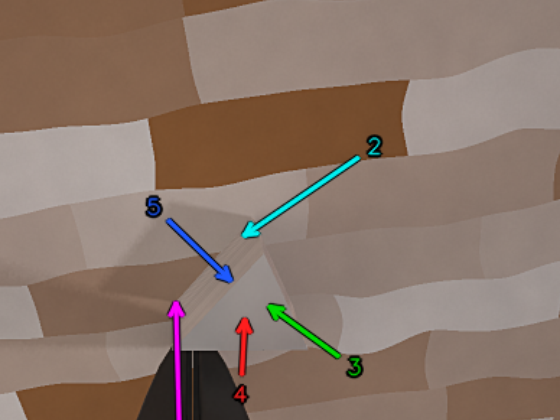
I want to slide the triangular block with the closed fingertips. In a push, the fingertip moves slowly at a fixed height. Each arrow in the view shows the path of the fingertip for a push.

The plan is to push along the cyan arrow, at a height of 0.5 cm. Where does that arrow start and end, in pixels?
From (357, 158) to (244, 235)

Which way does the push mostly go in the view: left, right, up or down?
left

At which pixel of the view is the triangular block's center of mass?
(243, 295)

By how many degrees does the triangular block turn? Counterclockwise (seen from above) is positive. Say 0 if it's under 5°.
41
